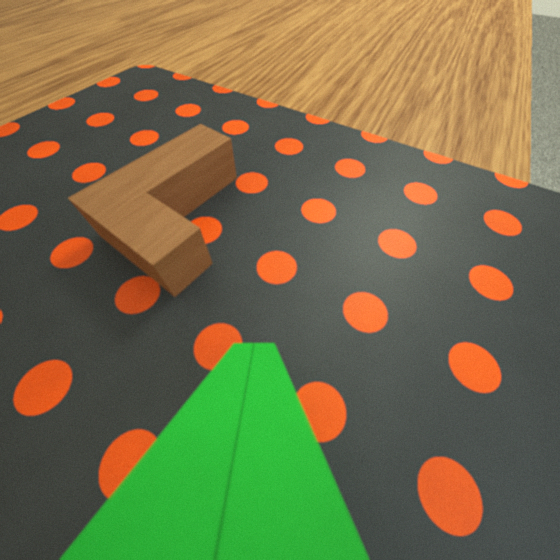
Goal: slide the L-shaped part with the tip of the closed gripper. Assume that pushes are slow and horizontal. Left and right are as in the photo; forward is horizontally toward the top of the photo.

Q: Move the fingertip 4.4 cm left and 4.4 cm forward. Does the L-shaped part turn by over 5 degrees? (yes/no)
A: yes

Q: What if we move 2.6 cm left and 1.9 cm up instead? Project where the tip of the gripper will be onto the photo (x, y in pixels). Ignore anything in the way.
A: (160, 336)

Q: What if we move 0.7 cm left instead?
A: (236, 355)
